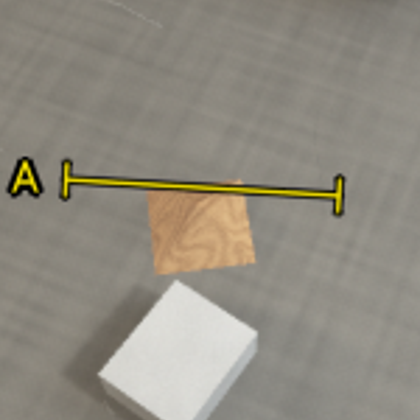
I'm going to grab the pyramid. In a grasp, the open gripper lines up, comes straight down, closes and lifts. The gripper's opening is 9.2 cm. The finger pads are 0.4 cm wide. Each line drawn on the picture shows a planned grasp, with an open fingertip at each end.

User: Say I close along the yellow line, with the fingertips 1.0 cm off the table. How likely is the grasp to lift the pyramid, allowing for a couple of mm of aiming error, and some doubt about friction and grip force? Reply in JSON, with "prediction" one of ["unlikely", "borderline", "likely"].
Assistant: {"prediction": "unlikely"}
